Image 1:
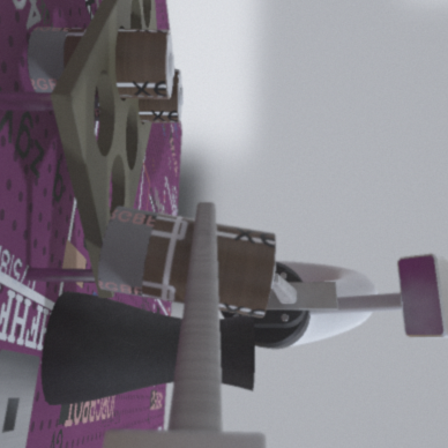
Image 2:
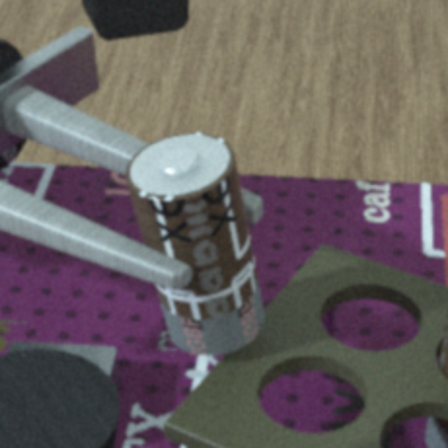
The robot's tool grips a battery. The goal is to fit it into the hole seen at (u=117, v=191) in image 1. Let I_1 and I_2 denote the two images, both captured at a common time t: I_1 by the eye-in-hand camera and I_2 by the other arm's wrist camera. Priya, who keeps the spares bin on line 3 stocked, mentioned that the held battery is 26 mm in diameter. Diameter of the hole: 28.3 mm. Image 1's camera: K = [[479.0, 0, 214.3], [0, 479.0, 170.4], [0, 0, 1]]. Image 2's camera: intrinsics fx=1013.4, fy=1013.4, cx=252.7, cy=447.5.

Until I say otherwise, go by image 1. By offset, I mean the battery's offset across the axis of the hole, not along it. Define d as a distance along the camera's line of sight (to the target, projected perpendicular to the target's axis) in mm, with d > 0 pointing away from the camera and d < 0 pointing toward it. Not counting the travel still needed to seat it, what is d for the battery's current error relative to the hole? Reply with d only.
-28.0

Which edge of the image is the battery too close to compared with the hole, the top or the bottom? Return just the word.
bottom

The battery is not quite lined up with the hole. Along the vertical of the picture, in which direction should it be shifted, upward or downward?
Upward

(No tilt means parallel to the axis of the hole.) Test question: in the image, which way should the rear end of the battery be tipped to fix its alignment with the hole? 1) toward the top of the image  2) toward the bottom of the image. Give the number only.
1
